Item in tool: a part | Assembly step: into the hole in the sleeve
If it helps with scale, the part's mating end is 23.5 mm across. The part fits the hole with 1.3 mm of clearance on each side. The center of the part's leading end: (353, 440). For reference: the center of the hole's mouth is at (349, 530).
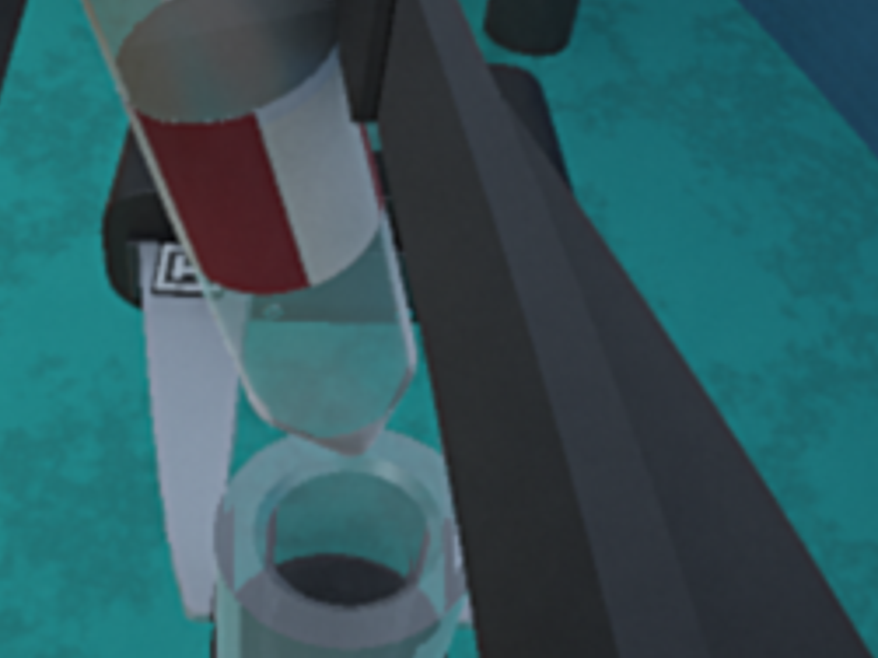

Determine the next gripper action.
Swing the part's back end 12° to the right and 6° away from the viewer, pivoting on its tip. Move the part 0.001 m to the right and 0.006 m toward the viewer. Then guide it straight in.
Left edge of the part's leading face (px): (334, 440)
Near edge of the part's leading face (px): (352, 457)
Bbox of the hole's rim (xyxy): [266, 465, 431, 600]
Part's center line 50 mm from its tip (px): (285, 226)
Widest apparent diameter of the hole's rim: 165 px
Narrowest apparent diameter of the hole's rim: 135 px
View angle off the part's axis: 32°
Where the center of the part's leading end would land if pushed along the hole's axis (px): (346, 498)
